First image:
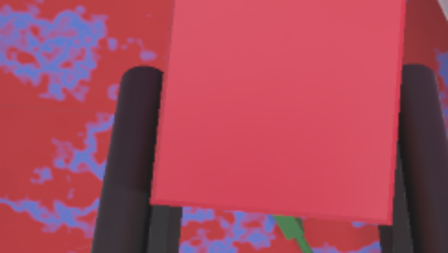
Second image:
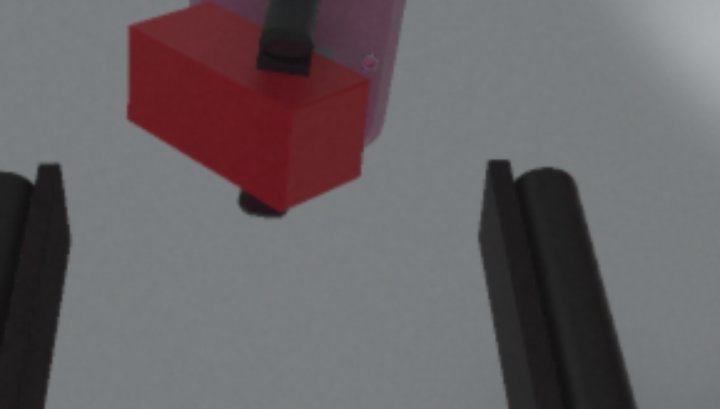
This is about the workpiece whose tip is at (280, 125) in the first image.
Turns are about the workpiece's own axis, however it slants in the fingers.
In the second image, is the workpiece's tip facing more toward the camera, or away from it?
toward
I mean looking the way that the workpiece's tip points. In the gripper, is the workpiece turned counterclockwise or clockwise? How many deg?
clockwise, 5°
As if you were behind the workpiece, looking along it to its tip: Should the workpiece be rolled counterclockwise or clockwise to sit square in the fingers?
counterclockwise
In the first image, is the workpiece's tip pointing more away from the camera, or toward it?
away
